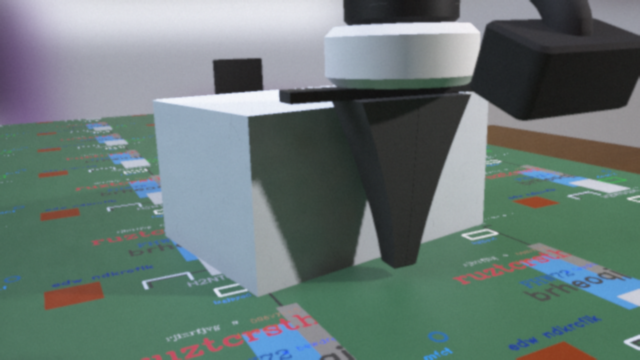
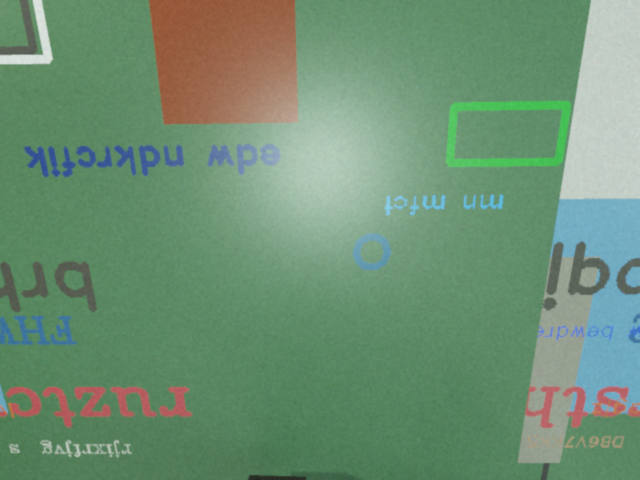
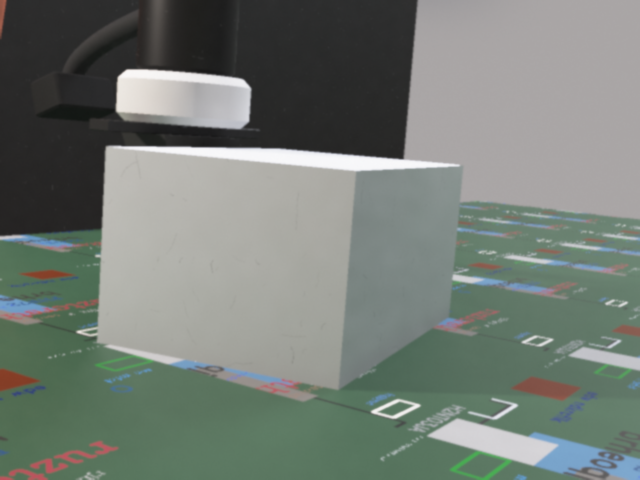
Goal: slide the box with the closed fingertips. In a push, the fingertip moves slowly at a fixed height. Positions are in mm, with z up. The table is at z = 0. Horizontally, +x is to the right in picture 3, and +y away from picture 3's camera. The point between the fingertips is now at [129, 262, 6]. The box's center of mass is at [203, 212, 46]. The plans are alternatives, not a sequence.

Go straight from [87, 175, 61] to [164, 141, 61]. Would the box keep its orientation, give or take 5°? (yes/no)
no

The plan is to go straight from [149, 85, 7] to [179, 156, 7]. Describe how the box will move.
It slides along with almost no turn.
